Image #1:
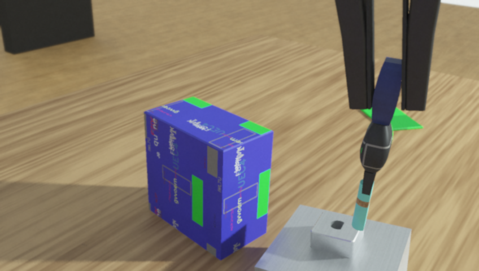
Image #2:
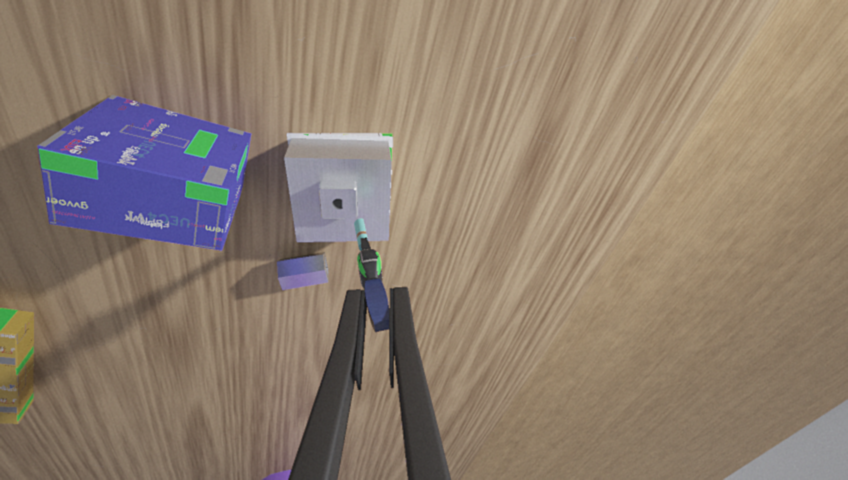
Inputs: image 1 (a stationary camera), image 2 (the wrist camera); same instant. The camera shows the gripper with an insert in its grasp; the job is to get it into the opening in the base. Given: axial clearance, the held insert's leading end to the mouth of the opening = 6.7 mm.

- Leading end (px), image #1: (359, 226)
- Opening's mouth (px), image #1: (338, 224)
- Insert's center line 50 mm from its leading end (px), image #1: (383, 110)
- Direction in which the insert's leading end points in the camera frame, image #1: [-0.06, 0.89, 0.45]
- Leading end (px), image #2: (360, 223)
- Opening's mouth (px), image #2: (338, 204)
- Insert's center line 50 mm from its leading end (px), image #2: (374, 291)
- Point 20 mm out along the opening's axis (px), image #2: (336, 226)
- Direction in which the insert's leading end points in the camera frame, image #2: [-0.25, -0.60, 0.76]
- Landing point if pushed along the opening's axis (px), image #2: (360, 216)
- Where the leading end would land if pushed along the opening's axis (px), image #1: (358, 240)

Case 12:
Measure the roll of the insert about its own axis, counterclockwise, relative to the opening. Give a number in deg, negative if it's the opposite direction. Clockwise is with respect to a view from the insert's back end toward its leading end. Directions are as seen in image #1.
+5

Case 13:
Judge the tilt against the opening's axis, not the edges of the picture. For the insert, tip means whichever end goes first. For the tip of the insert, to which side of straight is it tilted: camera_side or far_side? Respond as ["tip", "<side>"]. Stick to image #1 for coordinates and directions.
["tip", "far_side"]

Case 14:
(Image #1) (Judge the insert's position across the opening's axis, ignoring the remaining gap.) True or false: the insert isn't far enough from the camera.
True

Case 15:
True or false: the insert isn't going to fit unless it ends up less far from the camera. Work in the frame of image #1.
False

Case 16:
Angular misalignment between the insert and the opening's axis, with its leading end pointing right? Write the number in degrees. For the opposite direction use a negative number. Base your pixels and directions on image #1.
-6

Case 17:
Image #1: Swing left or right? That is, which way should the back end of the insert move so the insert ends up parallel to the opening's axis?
Left
